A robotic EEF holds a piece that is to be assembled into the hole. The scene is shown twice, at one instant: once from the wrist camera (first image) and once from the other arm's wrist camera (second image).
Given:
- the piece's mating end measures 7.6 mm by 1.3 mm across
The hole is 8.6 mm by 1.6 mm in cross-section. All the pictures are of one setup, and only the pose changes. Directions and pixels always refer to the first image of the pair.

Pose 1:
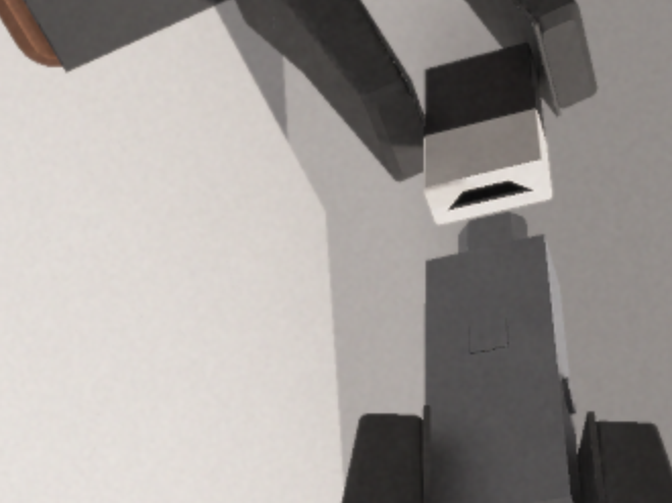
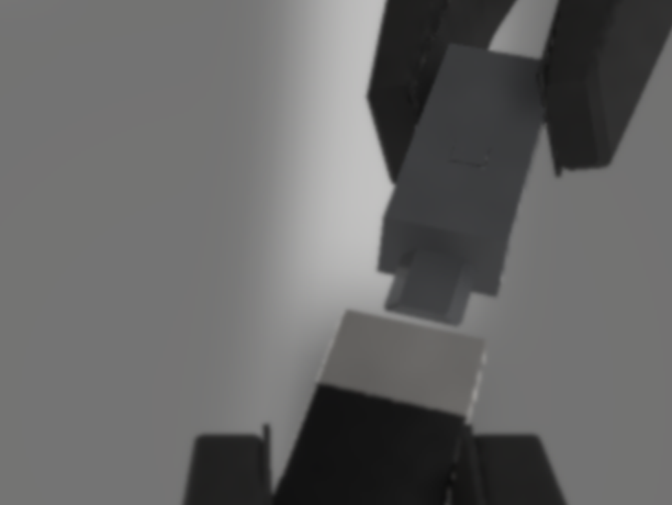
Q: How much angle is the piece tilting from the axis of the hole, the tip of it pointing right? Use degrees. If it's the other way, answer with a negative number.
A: 0.1
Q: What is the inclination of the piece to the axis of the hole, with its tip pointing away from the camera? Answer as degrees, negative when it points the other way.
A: -0.1
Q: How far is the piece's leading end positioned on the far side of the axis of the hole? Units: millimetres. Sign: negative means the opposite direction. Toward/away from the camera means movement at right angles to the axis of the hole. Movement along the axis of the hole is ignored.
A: 0.1
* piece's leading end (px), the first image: [490, 219]
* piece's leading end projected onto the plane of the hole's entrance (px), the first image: [488, 194]

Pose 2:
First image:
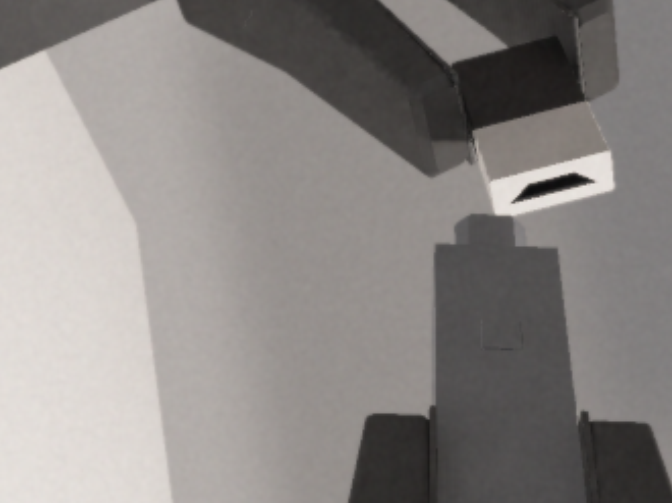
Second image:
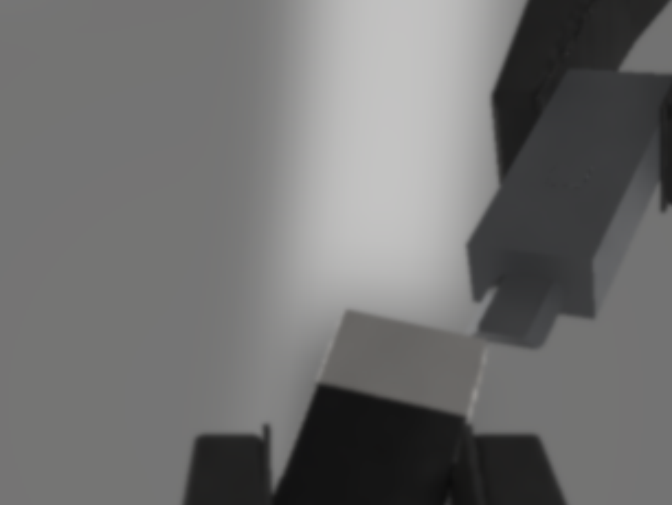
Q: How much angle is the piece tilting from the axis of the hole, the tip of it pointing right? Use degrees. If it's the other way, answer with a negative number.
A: 9.0
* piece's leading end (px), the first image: [490, 218]
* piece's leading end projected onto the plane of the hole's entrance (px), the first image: [484, 201]

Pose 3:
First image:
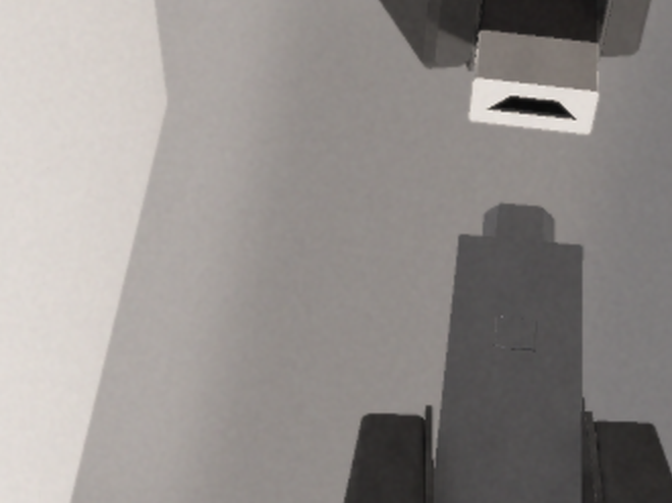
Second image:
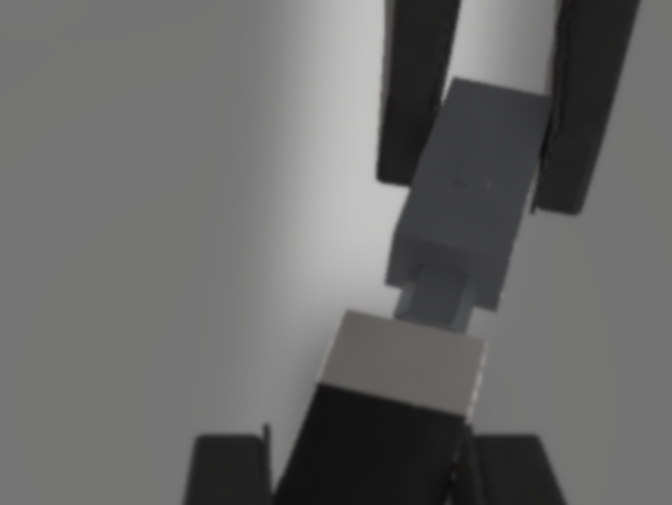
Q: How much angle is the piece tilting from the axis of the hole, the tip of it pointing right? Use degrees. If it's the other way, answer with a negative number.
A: 0.2
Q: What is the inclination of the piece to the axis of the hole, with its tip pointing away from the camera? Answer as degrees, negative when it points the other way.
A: -2.5
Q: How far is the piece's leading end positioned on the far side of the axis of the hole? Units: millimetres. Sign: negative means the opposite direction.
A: 6.2
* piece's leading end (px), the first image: [520, 208]
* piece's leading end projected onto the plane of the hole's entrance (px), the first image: [523, 153]
